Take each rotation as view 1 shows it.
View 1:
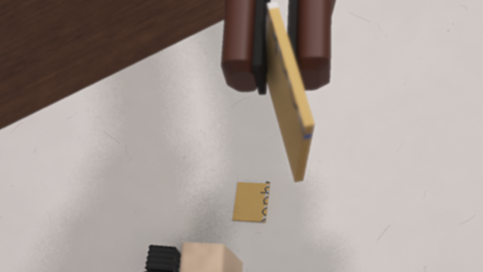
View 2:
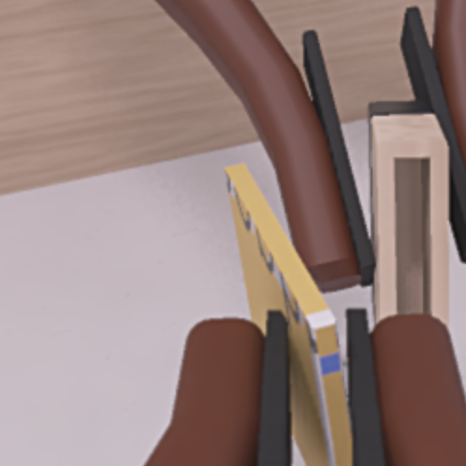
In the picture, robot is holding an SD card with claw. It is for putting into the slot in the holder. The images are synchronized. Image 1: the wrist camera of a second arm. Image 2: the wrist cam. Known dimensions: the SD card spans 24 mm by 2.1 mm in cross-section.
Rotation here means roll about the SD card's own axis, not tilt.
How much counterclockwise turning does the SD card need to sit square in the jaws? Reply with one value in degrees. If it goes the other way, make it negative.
6.3
